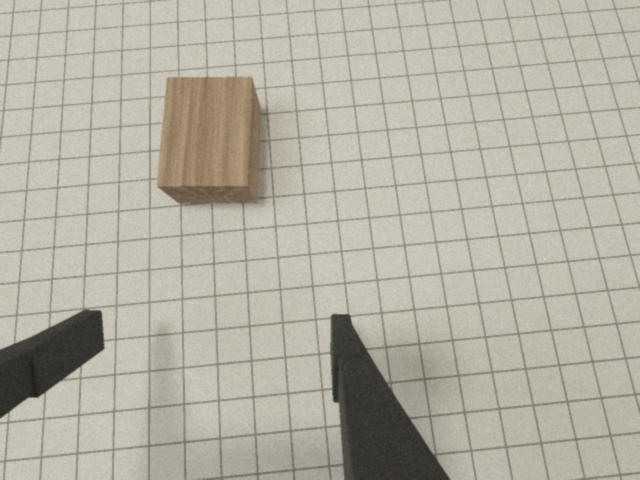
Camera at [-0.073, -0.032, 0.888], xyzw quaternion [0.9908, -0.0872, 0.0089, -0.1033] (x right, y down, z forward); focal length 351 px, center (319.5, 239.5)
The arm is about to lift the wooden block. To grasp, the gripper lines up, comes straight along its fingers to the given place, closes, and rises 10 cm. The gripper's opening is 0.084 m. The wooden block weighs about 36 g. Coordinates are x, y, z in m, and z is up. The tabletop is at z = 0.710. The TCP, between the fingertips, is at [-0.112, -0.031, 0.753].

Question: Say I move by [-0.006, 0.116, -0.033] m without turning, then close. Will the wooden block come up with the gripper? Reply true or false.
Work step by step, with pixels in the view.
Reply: Open fingertips: [119, 107] and [278, 109]
Their height above the table: 0.010 m
Way in: clear.
The fingers overlap it by 0.019 m from their tips.
Width at the pads: 0.042 m
Once gripped, the pads press on it head-on.
Weight: about 36 g
Center of mass: [213, 142]
The pads can hold that.
Answer: true

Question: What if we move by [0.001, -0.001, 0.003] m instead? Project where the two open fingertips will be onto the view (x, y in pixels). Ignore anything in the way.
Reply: [100, 332] and [333, 335]

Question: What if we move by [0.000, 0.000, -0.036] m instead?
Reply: [150, 326] and [328, 329]

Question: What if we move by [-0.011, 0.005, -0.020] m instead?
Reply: [104, 321] and [300, 324]

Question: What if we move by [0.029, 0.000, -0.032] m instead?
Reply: [208, 315] and [389, 318]
